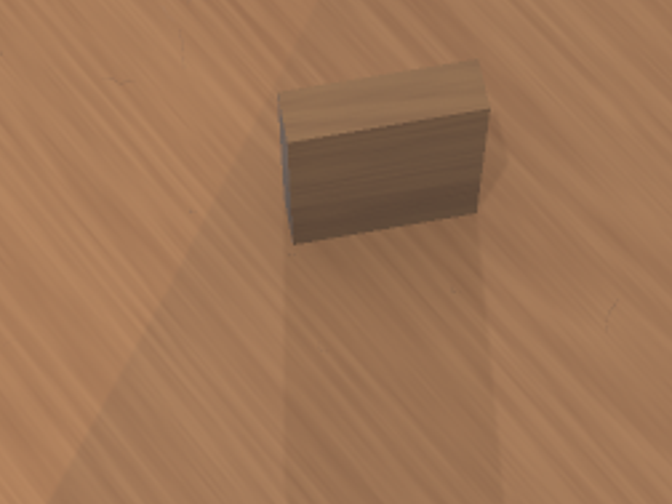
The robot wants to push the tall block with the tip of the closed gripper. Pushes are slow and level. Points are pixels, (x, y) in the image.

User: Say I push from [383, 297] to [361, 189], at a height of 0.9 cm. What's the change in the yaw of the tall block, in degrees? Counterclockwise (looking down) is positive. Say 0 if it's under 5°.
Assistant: -20

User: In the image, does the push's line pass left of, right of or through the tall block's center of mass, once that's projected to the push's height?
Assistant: Left of it

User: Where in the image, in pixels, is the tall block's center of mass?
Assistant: [381, 155]

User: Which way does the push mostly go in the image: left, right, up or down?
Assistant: up
